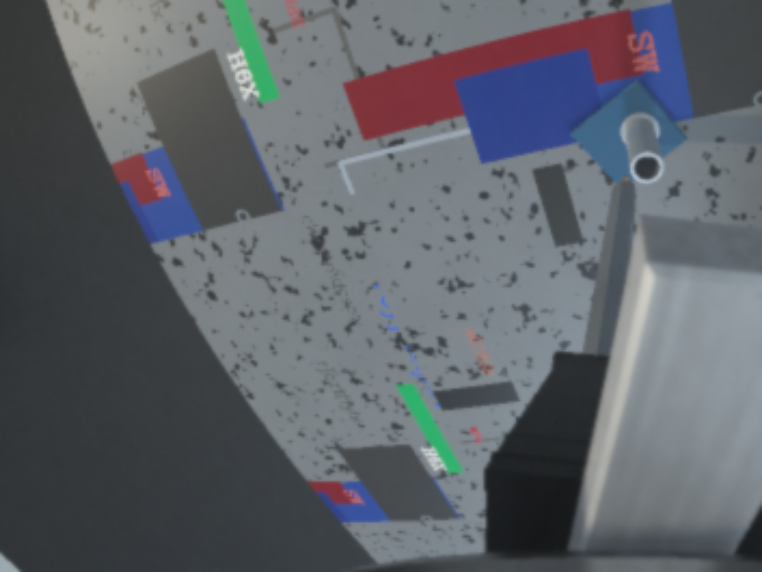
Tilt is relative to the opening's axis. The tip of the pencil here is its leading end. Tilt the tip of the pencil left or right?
Left

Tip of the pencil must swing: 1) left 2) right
1

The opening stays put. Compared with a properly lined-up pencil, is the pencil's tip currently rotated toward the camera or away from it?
The tip is rotated 6.2° away from the camera.

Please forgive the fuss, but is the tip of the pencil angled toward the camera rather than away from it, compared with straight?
No

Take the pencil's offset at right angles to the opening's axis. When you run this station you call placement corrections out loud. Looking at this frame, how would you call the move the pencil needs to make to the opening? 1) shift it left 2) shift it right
2
